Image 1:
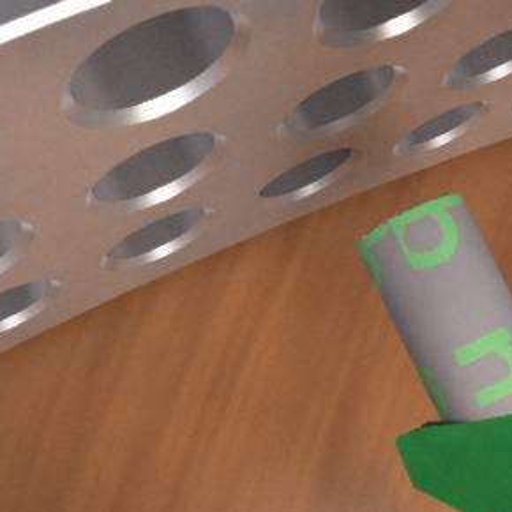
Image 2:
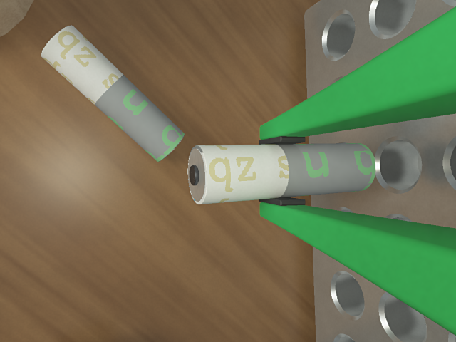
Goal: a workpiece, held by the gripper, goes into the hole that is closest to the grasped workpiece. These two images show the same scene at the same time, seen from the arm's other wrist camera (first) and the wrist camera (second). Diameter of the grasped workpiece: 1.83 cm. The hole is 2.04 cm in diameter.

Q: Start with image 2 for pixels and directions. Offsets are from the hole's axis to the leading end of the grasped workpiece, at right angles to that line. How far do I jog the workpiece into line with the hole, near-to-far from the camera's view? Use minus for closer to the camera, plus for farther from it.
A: +2 mm
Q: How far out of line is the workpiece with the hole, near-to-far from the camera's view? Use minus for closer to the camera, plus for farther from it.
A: -2 mm
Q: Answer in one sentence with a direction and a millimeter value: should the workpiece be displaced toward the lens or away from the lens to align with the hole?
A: It should be displaced 2 mm away from the lens.
